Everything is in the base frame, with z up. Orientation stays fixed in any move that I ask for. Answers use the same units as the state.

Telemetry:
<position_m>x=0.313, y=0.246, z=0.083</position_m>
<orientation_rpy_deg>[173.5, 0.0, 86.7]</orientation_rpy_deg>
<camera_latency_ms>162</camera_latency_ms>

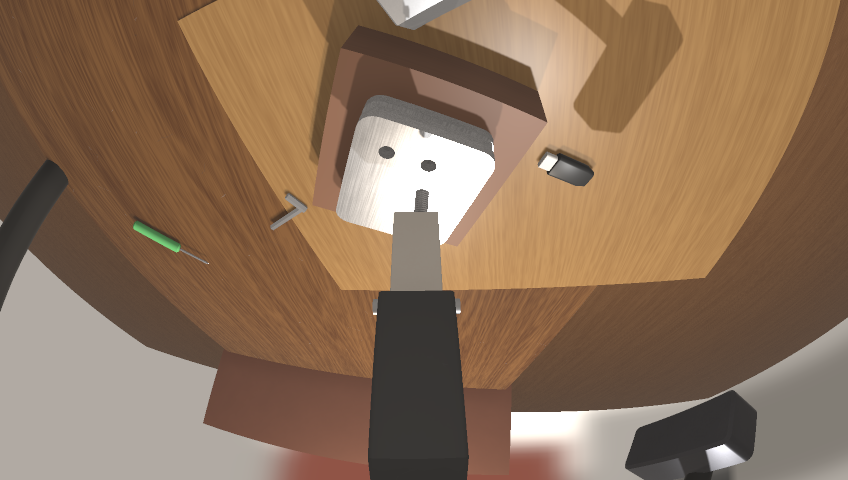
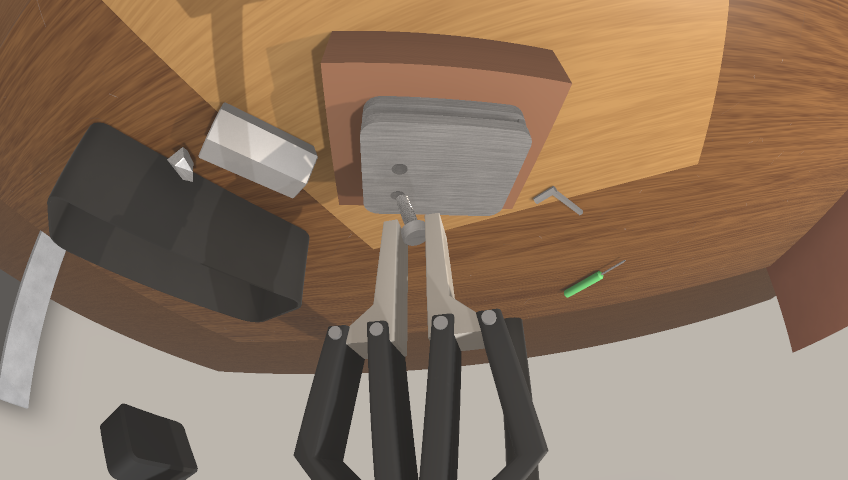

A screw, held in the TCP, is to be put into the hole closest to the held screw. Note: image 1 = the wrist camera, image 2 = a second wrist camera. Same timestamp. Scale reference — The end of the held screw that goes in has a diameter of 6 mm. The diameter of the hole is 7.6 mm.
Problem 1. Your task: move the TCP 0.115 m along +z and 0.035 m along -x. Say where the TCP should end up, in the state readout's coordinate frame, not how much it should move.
x=0.278, y=0.246, z=0.198

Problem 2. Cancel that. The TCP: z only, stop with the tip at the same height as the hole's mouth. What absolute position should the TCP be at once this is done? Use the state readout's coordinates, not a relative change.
x=0.313, y=0.246, z=0.066
